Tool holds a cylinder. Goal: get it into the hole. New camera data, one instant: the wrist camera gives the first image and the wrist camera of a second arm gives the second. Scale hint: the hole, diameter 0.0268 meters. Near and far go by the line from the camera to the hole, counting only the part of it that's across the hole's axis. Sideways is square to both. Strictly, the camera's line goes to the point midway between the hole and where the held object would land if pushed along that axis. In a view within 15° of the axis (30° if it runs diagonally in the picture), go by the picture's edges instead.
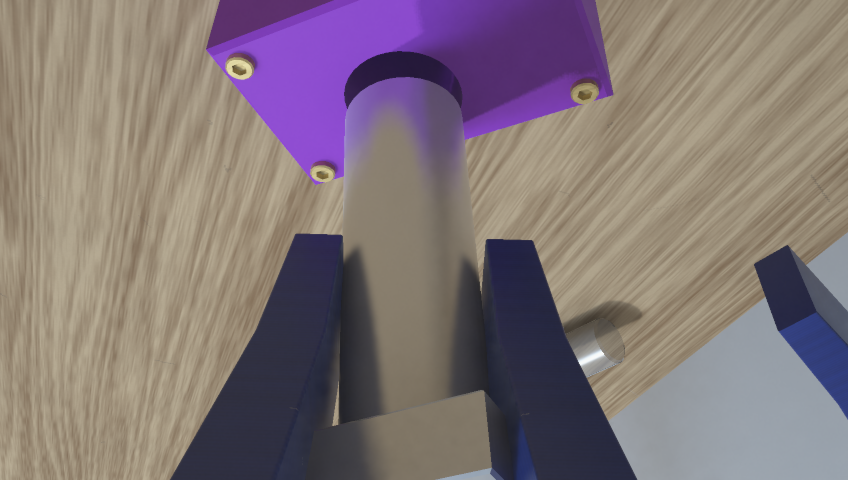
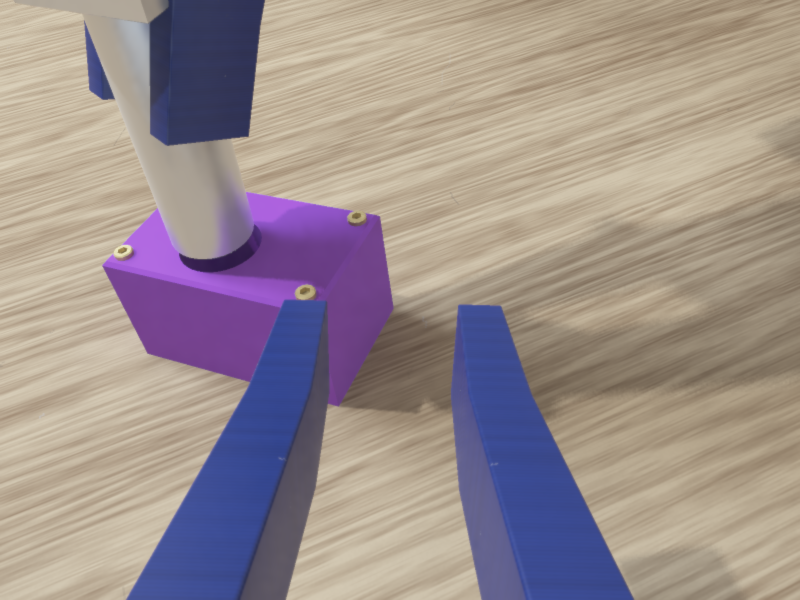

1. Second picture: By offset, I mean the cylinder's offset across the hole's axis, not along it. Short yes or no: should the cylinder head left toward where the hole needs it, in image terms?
No

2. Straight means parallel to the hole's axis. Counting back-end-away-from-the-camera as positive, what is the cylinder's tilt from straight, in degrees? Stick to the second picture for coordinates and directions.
-3.2 degrees

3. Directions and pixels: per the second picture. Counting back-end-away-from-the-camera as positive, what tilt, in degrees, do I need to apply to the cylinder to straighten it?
3.2 degrees
